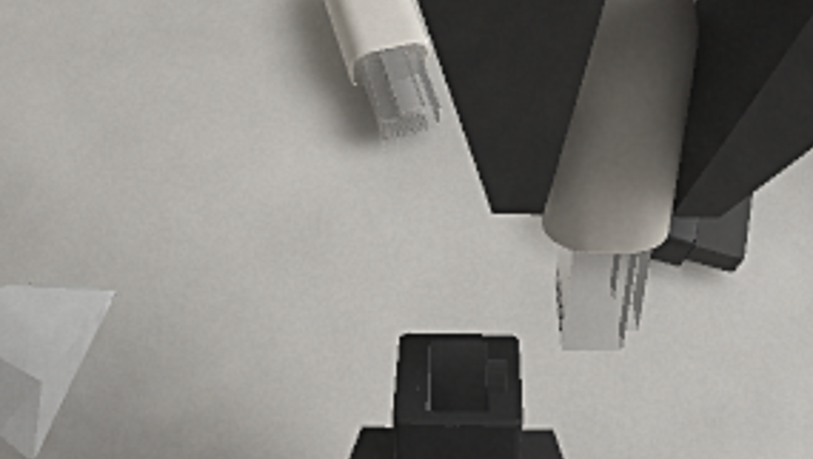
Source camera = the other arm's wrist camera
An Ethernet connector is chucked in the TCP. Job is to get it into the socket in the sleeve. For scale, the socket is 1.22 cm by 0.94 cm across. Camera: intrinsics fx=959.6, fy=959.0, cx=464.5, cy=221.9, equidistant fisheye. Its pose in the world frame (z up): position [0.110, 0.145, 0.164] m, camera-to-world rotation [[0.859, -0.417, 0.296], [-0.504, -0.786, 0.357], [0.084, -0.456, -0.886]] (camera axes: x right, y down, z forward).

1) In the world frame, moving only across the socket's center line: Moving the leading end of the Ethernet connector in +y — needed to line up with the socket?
yes
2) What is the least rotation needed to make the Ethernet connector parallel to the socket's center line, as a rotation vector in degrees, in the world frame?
[0, 0, 0]
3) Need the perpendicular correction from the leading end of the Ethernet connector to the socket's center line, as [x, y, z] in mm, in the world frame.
[-12.1, 7.8, -1.3]
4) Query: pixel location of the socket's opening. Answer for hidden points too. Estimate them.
(458, 375)
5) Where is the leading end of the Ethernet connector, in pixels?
(587, 317)
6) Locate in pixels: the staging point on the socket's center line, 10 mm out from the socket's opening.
(459, 311)
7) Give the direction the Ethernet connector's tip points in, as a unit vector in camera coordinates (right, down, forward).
[-0.02, 0.82, 0.57]
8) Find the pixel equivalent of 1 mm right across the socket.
8.4
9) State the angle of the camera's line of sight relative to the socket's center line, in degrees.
45.8°
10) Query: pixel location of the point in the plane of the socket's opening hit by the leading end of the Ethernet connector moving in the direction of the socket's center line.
(579, 379)
